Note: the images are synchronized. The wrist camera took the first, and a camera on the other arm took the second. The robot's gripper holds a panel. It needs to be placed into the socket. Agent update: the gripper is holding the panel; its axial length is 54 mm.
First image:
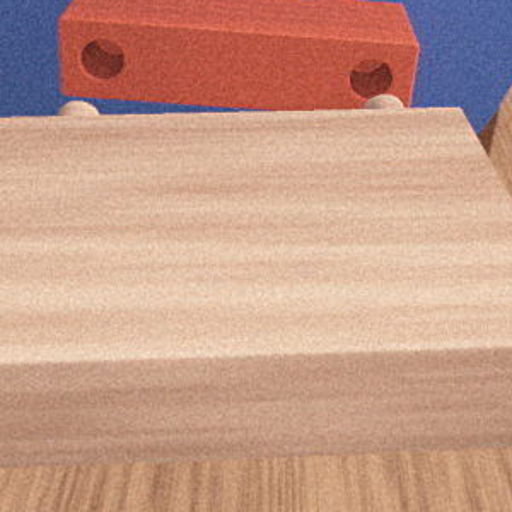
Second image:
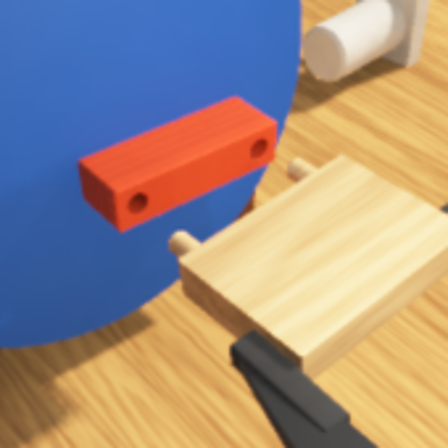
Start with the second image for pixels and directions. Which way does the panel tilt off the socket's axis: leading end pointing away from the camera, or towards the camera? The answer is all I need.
Towards
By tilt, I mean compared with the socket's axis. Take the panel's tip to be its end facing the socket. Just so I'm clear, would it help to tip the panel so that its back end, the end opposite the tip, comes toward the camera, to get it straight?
Yes
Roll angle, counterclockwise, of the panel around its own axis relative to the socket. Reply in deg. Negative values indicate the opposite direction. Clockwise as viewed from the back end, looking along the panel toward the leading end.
4
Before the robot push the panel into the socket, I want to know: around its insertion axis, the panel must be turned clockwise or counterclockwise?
Clockwise
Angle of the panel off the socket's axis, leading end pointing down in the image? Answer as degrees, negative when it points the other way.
2
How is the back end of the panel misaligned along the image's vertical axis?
Tilted up
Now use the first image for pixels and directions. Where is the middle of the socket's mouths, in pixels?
[237, 70]
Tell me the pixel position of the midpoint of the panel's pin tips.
[231, 115]
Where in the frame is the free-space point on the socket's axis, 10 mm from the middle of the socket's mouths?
[234, 97]
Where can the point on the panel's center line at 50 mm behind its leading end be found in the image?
[232, 370]
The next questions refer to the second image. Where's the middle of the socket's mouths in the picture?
[201, 175]
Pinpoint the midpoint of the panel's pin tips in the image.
[236, 202]
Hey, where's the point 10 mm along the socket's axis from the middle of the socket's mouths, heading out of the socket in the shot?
[223, 192]
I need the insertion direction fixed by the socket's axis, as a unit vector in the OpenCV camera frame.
[-0.63, -0.55, 0.55]
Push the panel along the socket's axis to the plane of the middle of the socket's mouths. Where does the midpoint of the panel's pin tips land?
[201, 176]
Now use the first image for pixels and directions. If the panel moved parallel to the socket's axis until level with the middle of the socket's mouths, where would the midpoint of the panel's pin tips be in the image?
[237, 70]
